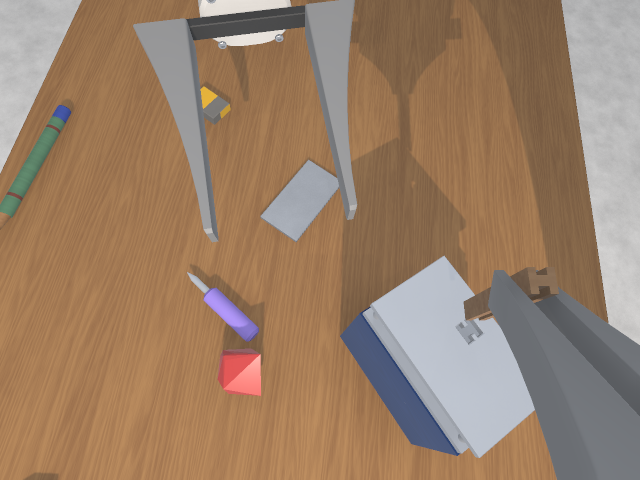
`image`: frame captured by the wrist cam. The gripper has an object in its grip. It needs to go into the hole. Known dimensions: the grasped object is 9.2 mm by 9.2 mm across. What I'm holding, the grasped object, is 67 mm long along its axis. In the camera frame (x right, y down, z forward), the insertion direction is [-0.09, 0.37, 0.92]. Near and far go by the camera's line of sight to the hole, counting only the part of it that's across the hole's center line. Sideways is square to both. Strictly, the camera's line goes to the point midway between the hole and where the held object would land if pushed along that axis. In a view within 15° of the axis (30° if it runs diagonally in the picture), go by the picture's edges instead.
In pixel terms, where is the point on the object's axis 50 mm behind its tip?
(520, 290)

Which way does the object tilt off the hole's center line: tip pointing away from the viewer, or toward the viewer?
Away

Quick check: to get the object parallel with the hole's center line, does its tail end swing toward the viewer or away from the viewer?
Away

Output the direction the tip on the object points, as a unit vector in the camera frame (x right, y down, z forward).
[0.00, 0.31, 0.95]

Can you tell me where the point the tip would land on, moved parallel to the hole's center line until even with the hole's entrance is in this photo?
(458, 318)

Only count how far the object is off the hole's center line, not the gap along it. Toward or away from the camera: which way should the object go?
Away from the camera

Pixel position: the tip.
(473, 311)

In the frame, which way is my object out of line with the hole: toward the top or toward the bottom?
top

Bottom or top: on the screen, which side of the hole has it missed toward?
top

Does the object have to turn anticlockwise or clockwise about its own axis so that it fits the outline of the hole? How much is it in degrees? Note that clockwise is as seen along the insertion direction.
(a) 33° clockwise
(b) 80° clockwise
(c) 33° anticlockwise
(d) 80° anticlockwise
c

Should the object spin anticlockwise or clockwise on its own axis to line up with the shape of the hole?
Anticlockwise

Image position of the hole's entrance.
(470, 329)

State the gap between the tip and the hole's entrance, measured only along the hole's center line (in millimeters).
18.4 mm

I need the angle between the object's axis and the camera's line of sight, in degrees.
22°
